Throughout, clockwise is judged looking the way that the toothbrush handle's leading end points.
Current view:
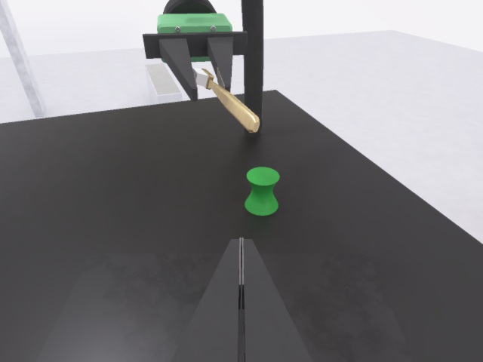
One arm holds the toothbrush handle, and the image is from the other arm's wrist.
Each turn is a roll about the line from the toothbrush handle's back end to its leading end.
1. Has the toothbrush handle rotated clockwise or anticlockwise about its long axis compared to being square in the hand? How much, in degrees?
anticlockwise, 19°
